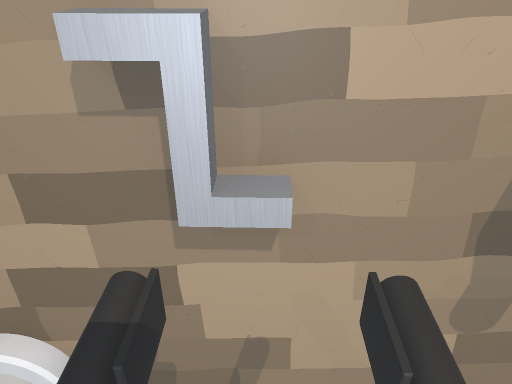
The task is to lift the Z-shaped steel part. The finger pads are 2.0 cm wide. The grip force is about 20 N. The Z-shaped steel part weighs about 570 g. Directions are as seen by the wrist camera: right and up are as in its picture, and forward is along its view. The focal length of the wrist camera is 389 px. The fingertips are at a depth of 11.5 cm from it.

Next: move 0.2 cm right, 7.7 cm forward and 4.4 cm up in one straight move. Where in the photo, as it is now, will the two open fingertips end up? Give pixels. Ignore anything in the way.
[204, 164] and [324, 166]

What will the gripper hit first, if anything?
The Z-shaped steel part
